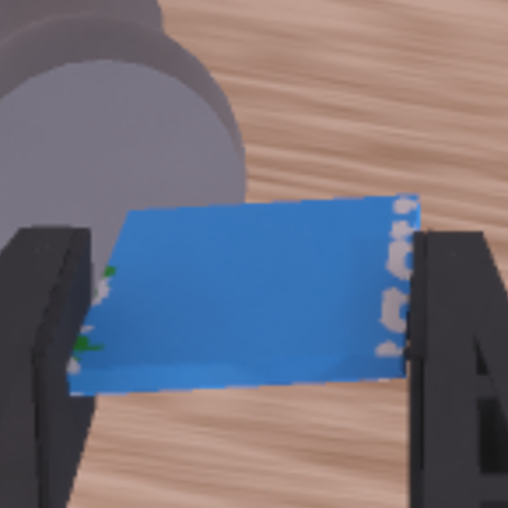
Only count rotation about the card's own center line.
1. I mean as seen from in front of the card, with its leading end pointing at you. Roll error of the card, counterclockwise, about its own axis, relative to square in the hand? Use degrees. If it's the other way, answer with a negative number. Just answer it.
-5

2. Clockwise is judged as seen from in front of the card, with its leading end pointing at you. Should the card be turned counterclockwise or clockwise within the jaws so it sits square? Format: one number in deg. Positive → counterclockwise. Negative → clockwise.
5

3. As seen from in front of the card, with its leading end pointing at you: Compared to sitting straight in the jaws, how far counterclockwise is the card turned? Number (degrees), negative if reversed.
-5
